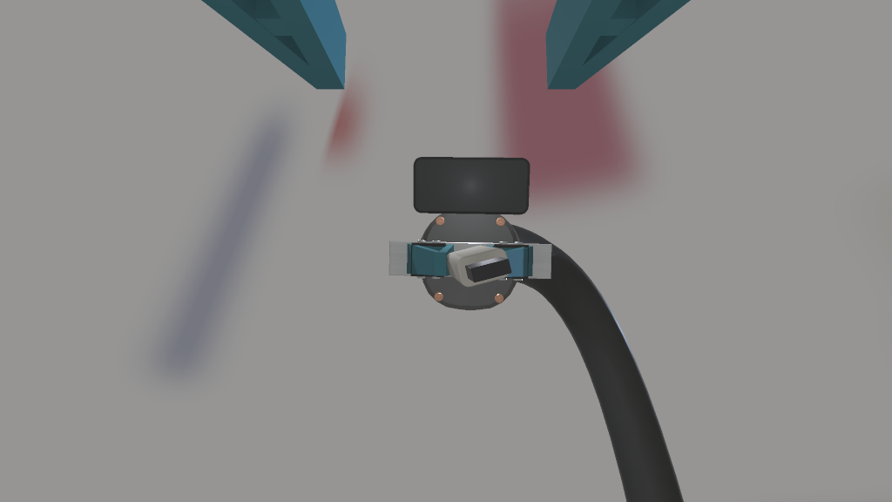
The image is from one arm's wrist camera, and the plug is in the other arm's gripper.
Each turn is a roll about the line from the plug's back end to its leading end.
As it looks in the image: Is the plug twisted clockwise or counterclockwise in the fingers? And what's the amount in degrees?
counterclockwise, 14.9°

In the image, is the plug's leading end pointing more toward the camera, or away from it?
toward
